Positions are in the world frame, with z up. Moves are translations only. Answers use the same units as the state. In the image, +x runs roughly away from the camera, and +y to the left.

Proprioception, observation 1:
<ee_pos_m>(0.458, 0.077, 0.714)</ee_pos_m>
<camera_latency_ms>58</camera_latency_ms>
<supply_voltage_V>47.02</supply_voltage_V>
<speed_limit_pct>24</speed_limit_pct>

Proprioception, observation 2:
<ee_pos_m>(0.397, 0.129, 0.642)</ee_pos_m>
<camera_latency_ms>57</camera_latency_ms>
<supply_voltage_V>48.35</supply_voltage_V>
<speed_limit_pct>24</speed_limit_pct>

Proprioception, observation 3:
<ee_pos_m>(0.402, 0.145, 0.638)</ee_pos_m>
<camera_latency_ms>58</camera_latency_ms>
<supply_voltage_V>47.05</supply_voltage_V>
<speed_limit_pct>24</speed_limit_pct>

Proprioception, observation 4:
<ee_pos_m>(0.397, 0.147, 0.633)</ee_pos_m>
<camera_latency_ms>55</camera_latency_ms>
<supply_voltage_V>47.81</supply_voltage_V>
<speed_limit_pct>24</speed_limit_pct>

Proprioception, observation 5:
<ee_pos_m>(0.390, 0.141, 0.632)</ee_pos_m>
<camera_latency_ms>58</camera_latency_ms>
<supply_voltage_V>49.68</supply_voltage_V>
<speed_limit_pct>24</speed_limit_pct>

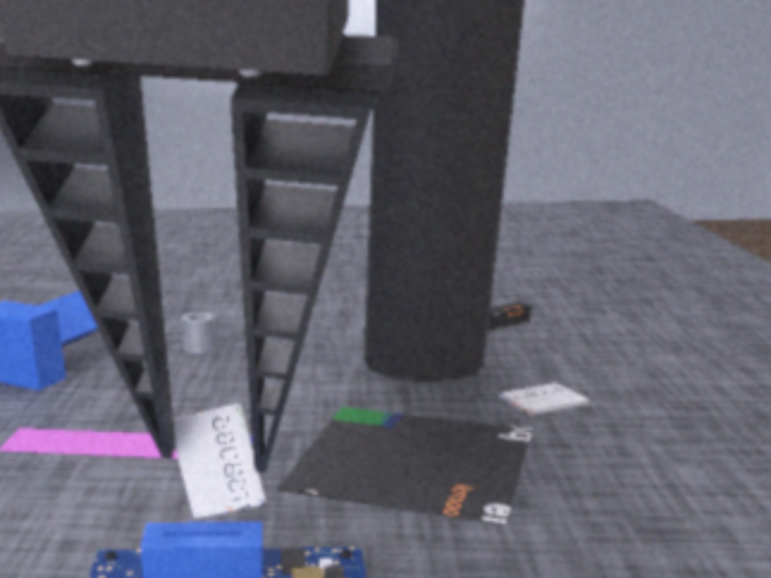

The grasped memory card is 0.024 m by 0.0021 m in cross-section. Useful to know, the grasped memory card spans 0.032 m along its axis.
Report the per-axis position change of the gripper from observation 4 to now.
(-0.007, -0.006, -0.001)
